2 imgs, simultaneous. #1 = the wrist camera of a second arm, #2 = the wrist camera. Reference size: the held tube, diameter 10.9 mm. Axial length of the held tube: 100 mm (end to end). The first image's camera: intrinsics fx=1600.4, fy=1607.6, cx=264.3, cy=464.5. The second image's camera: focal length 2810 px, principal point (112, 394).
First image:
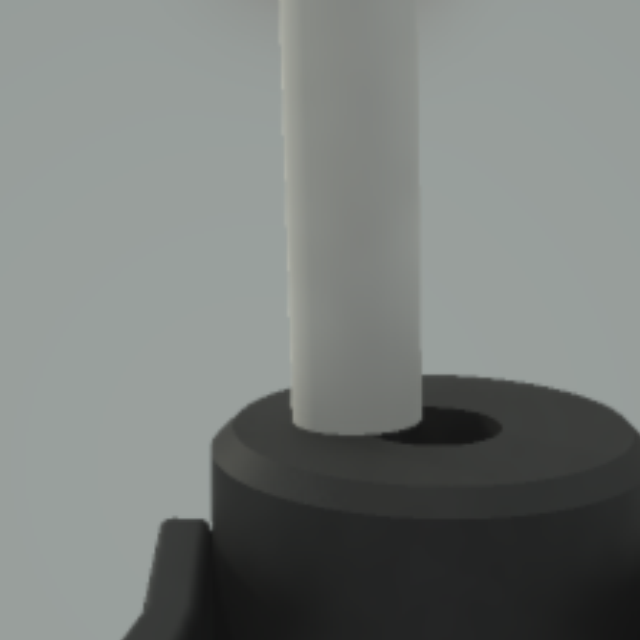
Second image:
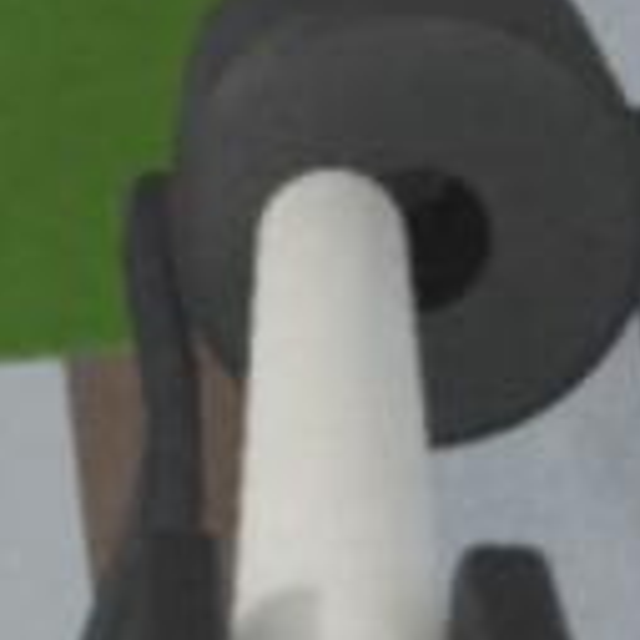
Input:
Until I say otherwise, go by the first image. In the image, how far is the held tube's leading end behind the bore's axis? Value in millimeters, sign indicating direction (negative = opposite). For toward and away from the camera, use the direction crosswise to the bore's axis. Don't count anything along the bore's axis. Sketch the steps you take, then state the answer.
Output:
The first image: tip at (357, 418), bore at (431, 425)
The second image: tip at (331, 240), bore at (414, 241)
Let g be the gap along the axis, d the offset away from the first image's camera, and s the offset to the right in the first image
s ≈ -6.3 mm
In the first image it looks 0.5 mm out along the axis: 0.96 g + 0.28 d + 0.01 s = 0.5
In the second image it looks -1.4 mm out along the axis: 0.31 g - 0.94 d + 0.14 s = -1.4
Solving: g = 0.4 mm, d = 0.7 mm
Final answer: 0.7
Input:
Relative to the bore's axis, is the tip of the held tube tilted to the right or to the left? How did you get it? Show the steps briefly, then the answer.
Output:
Tip at (357, 418)
30 mm back along its center line: (349, 50)
If it were straight, that would be at (361, 50)
The difference has a component of 12.2 px to the left
At about 12.64 px/mm, that's 12.2 / 12.64 = 1.0 mm
Its tail end leans asin(1.0 / 30) = 2° that way, so its tip points to the right
Final answer: right
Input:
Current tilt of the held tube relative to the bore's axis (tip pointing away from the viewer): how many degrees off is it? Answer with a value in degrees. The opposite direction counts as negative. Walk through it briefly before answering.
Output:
If it were straight, the held tube would be seen about 74° from end-on
It's seen about 76° from end-on
Its tail end leans 76 - 74 = 2° away from the viewer, so its tip points toward the viewer
Final answer: -2
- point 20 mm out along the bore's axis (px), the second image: (434, 329)
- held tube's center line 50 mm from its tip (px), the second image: (336, 482)
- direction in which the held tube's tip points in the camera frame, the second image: [0.07, -0.34, 0.94]
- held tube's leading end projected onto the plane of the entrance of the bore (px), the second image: (331, 239)
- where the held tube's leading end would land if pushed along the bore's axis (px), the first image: (356, 422)
